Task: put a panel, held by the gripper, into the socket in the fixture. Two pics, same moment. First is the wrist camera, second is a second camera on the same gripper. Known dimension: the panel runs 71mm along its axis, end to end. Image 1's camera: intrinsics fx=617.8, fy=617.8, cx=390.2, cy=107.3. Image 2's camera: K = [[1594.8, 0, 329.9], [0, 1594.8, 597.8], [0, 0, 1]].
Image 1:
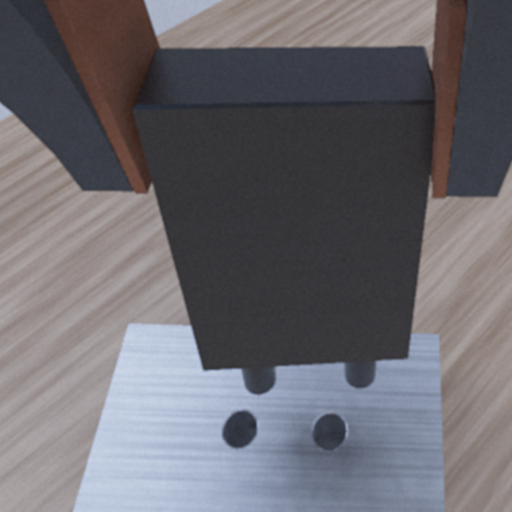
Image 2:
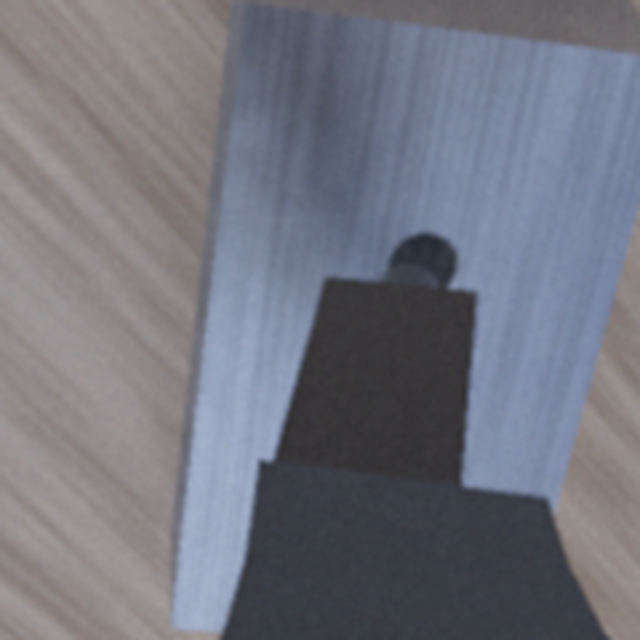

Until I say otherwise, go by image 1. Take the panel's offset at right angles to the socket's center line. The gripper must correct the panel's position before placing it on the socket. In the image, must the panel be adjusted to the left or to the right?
To the left
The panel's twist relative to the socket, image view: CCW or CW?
CCW
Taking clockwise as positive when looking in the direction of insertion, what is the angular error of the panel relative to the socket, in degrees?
-6°
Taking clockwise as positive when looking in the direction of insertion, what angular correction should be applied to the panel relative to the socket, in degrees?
6°
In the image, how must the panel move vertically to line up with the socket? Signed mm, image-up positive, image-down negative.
-4 mm
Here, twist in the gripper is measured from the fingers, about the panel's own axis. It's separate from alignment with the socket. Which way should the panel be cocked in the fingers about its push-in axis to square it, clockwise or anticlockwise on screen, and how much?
clockwise, 6°
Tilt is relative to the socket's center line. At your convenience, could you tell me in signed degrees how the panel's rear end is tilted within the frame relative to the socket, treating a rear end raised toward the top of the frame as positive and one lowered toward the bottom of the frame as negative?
+11°
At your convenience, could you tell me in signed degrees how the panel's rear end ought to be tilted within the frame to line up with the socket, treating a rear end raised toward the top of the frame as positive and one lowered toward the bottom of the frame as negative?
-11°
